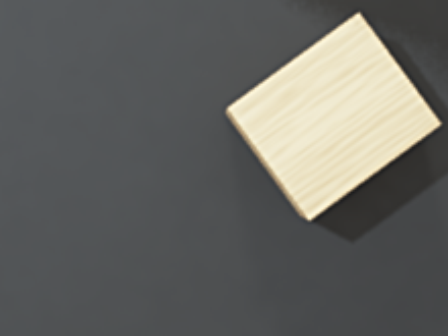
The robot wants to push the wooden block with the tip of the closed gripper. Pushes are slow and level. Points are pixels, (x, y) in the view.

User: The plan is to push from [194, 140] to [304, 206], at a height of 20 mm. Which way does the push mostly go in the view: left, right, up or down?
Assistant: right

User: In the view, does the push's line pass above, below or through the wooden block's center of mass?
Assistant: Below it

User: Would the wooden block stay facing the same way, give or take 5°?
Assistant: No.
